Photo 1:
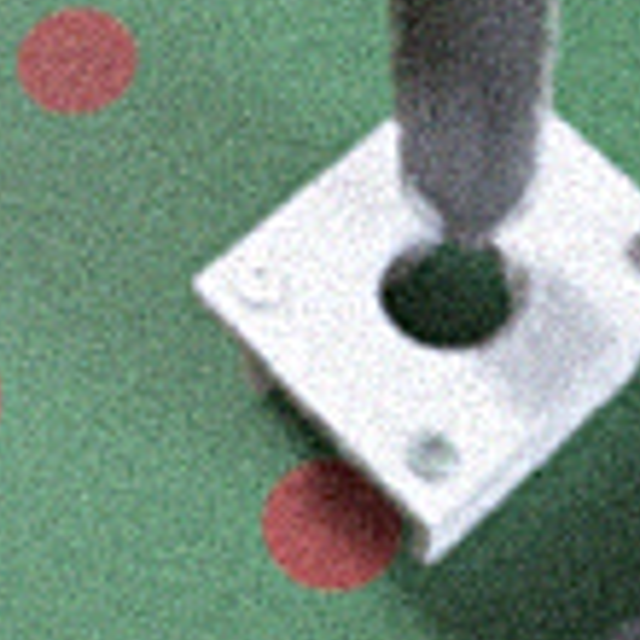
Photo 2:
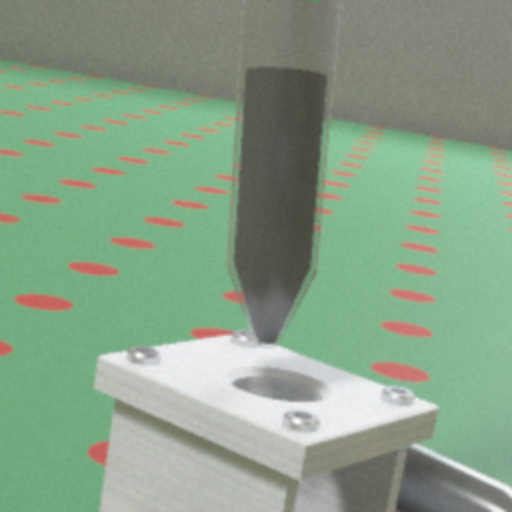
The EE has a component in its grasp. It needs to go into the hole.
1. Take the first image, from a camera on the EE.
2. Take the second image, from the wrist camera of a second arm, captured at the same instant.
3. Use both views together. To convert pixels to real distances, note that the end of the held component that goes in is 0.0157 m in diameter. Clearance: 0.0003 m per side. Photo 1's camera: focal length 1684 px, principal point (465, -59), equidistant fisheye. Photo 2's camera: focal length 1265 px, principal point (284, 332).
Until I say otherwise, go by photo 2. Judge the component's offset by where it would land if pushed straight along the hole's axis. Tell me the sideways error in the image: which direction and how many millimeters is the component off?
Left, 3 mm
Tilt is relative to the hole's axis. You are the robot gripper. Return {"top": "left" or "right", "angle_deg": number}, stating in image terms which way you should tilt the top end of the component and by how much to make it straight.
{"top": "right", "angle_deg": 5}
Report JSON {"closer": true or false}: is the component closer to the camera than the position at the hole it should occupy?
{"closer": false}
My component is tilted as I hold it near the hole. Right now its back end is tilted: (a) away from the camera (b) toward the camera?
b
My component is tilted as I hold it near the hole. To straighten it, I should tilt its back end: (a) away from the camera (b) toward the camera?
a
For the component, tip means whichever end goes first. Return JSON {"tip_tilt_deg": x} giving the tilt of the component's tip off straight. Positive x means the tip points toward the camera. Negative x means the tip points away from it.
{"tip_tilt_deg": -4}
